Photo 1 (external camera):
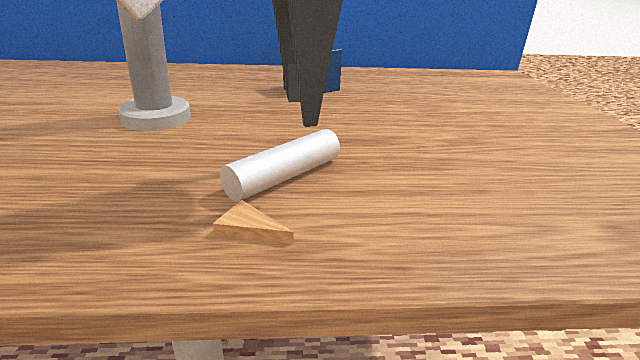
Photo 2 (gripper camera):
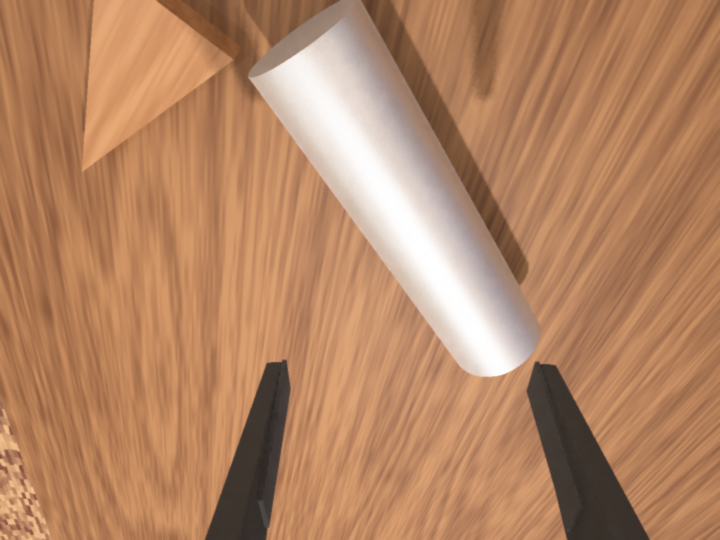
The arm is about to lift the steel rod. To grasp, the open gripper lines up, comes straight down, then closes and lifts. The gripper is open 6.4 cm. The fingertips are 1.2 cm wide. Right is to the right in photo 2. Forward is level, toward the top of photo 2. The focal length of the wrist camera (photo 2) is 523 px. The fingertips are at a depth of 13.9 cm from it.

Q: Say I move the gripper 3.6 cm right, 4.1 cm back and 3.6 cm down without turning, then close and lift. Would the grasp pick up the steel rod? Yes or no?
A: No

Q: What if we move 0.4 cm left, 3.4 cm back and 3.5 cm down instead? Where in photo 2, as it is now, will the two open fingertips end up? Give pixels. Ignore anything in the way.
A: (297, 362) and (476, 363)
